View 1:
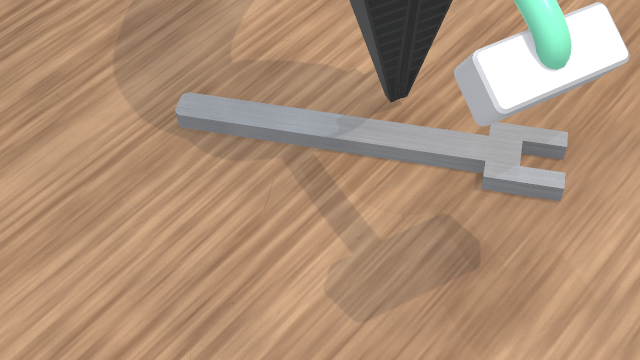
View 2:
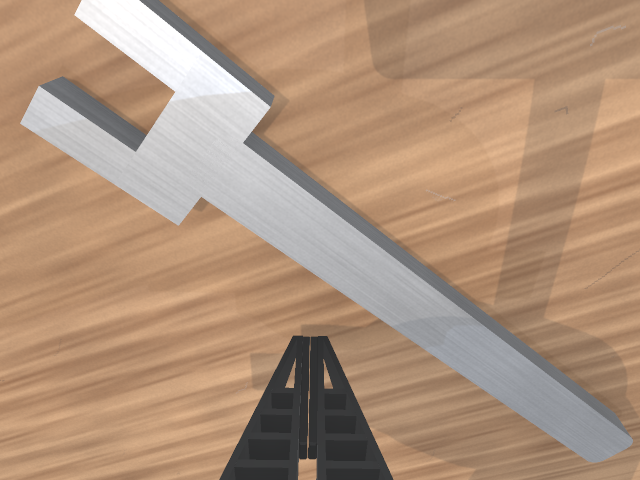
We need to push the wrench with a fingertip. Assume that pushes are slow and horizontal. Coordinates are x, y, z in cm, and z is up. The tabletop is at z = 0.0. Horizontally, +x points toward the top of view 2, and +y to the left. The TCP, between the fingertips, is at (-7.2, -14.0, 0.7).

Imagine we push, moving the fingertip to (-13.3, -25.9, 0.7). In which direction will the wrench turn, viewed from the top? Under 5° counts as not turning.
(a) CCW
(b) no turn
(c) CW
b

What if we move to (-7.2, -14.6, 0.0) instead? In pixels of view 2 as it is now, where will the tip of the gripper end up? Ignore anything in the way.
(326, 329)
